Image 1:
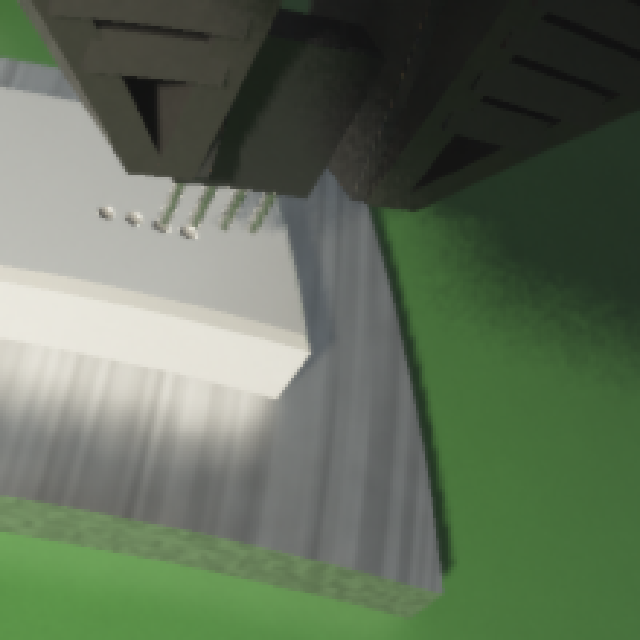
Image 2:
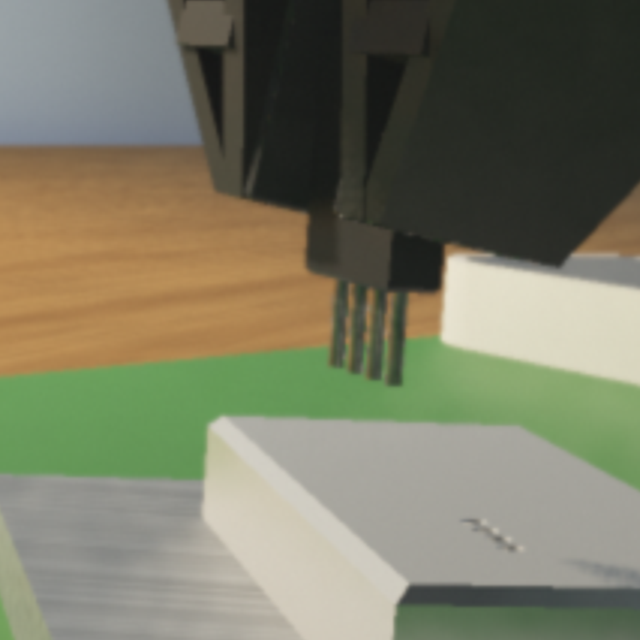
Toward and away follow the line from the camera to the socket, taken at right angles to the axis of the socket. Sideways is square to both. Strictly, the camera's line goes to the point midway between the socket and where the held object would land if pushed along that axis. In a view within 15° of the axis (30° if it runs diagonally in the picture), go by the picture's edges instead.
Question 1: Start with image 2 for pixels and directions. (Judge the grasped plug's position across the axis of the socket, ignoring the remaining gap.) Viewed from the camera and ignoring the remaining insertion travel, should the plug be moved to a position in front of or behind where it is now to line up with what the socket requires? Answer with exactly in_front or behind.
behind
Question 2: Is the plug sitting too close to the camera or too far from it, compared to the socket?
Too close
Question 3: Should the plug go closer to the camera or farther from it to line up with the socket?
Farther
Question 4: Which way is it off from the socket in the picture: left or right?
Left
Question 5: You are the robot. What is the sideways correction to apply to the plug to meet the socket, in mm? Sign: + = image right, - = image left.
+8.5 mm
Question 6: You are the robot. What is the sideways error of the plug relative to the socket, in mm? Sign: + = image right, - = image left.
-8.5 mm
